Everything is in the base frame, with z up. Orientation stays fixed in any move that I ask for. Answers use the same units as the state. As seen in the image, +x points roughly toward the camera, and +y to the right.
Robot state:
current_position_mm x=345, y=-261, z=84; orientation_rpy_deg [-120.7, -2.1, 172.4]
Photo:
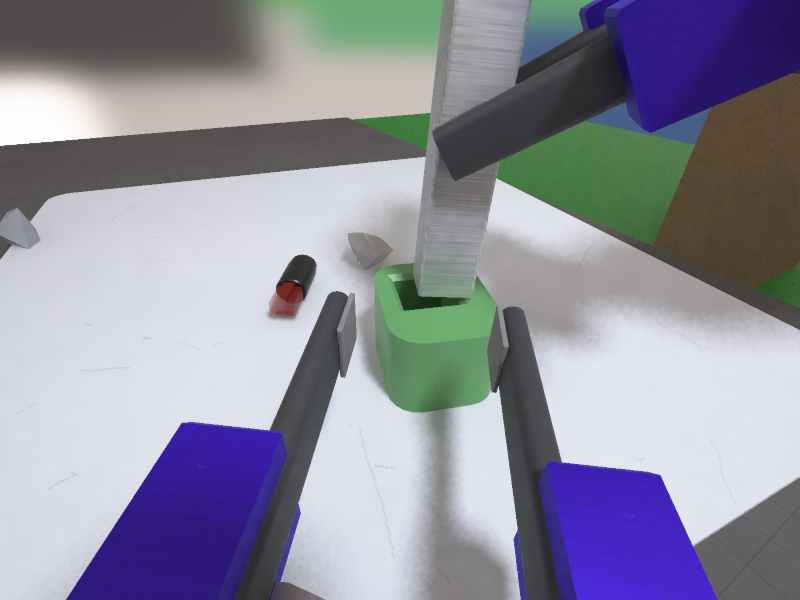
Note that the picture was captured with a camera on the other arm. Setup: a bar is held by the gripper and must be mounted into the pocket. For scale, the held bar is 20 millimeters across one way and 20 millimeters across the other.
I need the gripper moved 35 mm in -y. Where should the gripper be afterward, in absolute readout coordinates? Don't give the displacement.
x=345, y=-296, z=84
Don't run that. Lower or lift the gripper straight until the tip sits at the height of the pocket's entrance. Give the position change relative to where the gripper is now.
x=0, y=0, z=-1
